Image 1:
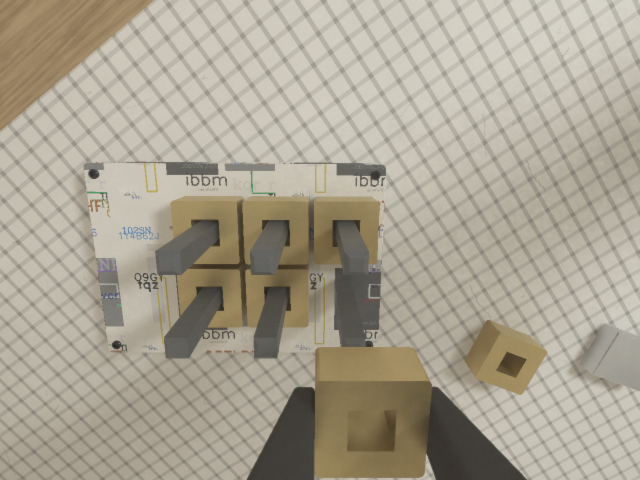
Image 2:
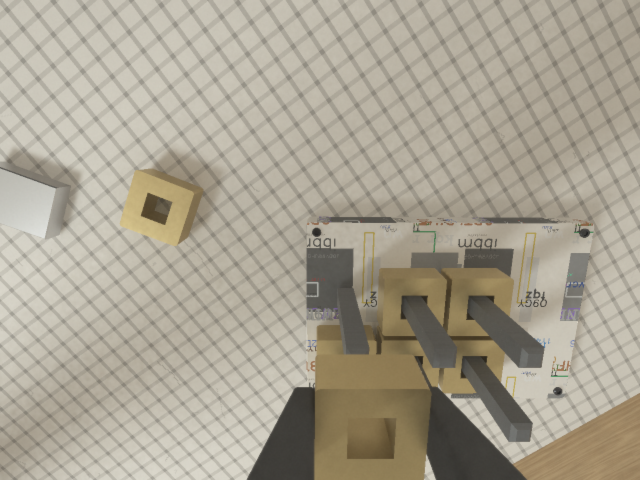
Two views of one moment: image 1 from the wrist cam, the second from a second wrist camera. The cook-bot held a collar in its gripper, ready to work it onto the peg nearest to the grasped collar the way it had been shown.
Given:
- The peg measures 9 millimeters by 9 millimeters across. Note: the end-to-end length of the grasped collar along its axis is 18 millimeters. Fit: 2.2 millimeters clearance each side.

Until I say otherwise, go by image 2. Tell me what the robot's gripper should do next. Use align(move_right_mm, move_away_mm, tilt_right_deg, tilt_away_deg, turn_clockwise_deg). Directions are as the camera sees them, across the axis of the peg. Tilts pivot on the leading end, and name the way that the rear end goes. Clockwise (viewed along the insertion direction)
align(0.6, 0.9, 0, 0, 0)
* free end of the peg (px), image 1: (354, 350)
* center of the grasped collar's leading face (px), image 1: (363, 390)
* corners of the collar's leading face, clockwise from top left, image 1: (315, 346), (415, 346), (409, 432), (314, 432)
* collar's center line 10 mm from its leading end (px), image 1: (367, 411)
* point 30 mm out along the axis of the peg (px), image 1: (363, 401)
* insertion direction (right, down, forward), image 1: [-0.01, -0.24, 0.97]
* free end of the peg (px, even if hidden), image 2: (357, 360)
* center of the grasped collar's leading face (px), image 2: (363, 397)
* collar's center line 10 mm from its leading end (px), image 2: (367, 418)
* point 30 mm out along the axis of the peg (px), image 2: (368, 412)
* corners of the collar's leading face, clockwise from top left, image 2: (315, 353), (415, 353), (409, 438), (314, 439)
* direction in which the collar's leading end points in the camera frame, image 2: [-0.01, -0.24, 0.97]
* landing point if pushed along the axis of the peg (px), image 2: (356, 358)
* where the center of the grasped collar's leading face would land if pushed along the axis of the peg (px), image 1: (356, 352)
